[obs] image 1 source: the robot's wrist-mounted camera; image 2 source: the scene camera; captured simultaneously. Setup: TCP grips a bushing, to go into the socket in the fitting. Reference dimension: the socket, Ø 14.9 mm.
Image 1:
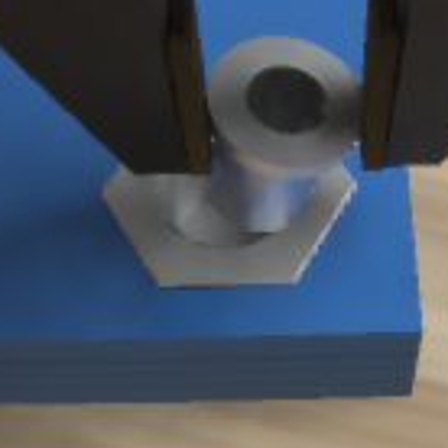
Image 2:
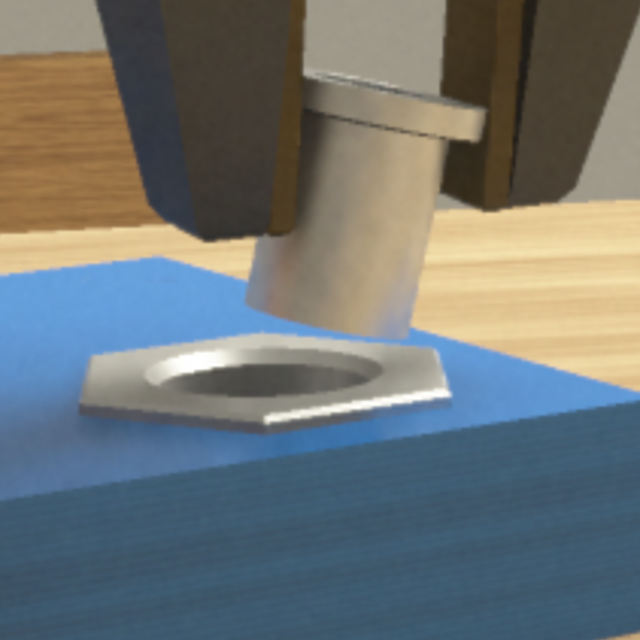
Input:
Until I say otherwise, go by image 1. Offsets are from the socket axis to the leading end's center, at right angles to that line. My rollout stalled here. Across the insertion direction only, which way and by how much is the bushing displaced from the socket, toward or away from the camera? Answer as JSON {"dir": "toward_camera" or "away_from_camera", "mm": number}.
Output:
{"dir": "toward_camera", "mm": 2.9}

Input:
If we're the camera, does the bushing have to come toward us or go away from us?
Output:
away from us

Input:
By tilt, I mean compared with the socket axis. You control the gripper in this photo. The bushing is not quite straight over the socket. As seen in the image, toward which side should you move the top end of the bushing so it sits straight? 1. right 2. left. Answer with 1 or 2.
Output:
2

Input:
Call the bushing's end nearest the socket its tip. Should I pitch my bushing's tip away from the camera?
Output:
No.

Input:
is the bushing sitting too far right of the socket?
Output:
yes

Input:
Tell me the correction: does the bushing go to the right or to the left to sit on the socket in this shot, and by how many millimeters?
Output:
To the left, 3.3 millimeters
